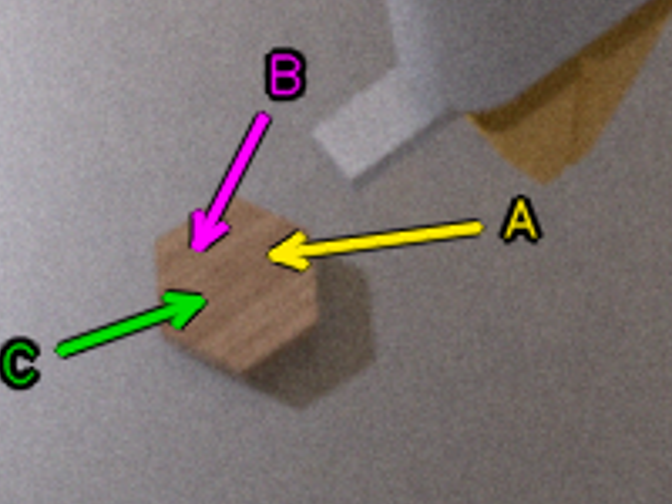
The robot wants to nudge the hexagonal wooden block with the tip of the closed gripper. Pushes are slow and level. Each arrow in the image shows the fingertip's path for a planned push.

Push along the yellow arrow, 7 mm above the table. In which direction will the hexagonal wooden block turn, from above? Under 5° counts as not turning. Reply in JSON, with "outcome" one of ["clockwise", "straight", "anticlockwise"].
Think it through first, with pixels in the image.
The push goes from (477, 227) to (275, 254).
In the image, it goes mostly left.
The center of mass is at (236, 287).
The push's line passes above the center of mass.
Pushing left, above the center of mass, turns it counterclockwise.
Answer: {"outcome": "anticlockwise"}
